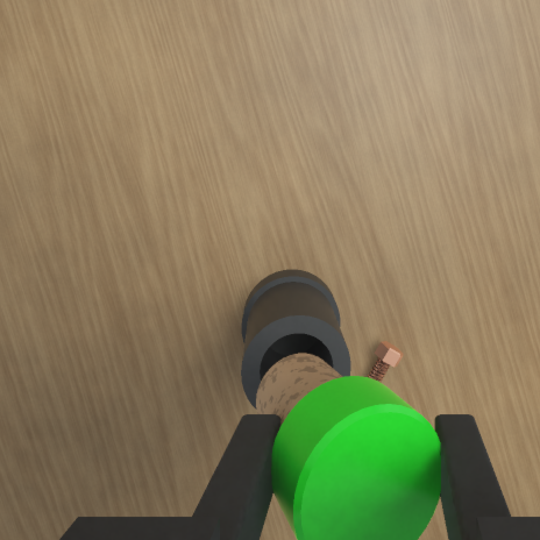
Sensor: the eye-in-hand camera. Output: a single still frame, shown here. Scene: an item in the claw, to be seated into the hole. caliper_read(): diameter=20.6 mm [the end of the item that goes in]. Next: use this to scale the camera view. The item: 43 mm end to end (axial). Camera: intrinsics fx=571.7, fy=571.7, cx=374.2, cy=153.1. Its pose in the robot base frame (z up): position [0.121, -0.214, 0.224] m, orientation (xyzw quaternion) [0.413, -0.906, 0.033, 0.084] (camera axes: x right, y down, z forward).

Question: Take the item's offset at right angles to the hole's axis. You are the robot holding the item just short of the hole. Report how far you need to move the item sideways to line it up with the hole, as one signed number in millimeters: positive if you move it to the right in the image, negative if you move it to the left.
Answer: +0.8 mm
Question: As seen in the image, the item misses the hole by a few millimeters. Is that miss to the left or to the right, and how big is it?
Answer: To the left, 0.8 mm
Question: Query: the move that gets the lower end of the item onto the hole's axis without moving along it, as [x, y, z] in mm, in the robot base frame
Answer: [-6.0, 3.2, 0.0]
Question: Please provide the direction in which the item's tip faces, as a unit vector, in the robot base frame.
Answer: [0.18, 0.21, -0.96]
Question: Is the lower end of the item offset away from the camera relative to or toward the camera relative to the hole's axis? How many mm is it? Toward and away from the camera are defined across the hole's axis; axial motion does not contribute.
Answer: toward, 6.8 mm
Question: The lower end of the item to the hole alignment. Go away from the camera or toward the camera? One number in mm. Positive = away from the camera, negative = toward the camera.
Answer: +6.8
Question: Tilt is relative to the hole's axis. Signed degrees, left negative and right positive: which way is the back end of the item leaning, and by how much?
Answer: +16°
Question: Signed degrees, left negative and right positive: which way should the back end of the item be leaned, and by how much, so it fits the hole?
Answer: -16°
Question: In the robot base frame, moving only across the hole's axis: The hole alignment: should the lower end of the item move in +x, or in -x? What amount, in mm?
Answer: -x, 6.0 mm
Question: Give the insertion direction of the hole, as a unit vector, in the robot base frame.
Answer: [0.00, 0.00, -1.00]
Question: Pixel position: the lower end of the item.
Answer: (296, 394)
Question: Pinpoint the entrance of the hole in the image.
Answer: (296, 369)
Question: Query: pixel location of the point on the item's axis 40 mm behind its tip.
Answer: (369, 483)
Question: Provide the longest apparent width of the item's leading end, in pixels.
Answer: 88 px
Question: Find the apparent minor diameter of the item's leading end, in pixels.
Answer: 72 px
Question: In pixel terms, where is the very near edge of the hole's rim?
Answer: (292, 333)
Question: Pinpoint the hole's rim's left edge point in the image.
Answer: (259, 376)
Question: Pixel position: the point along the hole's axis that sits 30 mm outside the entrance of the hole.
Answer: (302, 417)
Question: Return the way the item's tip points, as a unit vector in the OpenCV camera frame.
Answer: [-0.44, -0.01, 0.90]
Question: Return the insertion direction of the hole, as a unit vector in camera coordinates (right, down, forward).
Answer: [-0.18, -0.01, 0.98]
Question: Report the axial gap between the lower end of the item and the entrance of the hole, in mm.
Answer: 32.6 mm
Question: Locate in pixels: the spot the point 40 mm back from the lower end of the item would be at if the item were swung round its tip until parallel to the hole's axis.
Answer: (307, 495)
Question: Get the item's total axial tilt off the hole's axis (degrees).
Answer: 16°
